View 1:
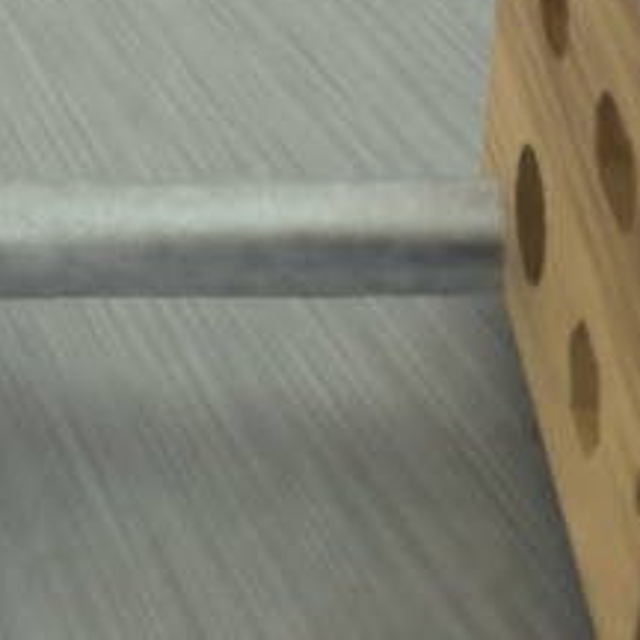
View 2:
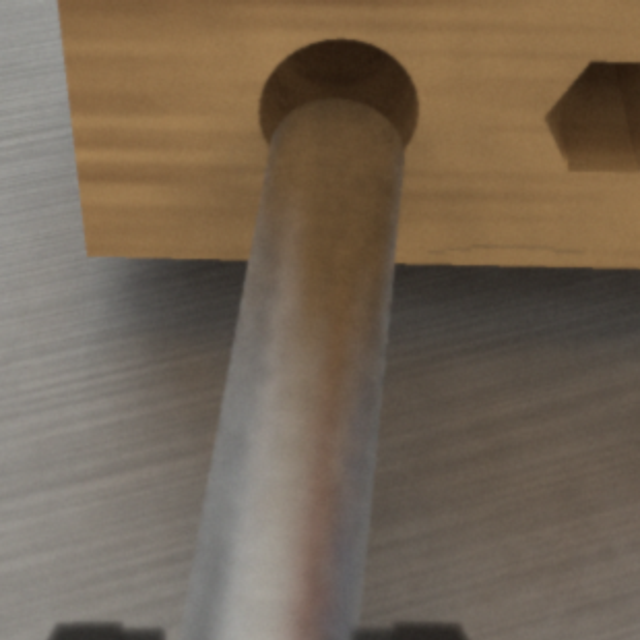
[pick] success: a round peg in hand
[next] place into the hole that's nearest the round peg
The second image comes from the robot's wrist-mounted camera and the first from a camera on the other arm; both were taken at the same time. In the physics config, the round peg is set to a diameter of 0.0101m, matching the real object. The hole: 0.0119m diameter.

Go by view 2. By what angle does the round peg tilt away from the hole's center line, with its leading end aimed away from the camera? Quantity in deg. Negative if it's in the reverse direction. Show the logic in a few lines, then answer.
Leading end at (336, 157)
30 mm back along its center line: (293, 465)
If it were straight, that would be at (336, 445)
The difference has a component of 21.8 px farther from the camera
At about 11.41 px/mm, that's 21.8 / 11.41 = 1.9 mm
Its back end leans asin(1.9 / 30) = 4° that way, so its leading end points closer to the camera
Answer: -4

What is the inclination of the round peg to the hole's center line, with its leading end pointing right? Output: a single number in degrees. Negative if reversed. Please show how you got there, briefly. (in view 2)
Leading end at (336, 157)
30 mm back along its center line: (293, 465)
If it were straight, that would be at (336, 445)
The difference has a component of 43.4 px left
At about 16.19 px/mm, that's 43.4 / 16.19 = 2.7 mm
Its back end leans asin(2.7 / 30) = 5° that way, so its leading end points right
Answer: +5

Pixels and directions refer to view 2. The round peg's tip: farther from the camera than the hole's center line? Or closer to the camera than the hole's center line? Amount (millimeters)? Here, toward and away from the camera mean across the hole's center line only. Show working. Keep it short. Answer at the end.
View 2: leading end at (336, 157), hole at (338, 113)
View 1: leading end at (499, 235), hole at (530, 214)
Let g be the gap along the axis, d the offset away from view 2's camera, and s the offset to the right in view 2
s ≈ -0.1 mm
In view 2 it looks 3.1 mm out along the axis: 0.54 g + 0.84 d = 3.1
In view 1 it looks 2.6 mm out along the axis: 0.98 g + 0.12 d - 0.16 s = 2.6
Solving: g = 2.4 mm, d = 2.2 mm
Answer: Farther, 2.2 mm
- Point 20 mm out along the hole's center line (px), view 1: (289, 217)
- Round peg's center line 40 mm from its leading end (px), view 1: (28, 239)
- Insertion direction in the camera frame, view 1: [1.00, -0.01, 0.00]
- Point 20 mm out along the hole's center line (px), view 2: (338, 287)
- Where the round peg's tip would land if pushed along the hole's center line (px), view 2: (336, 138)
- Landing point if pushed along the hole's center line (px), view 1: (527, 234)
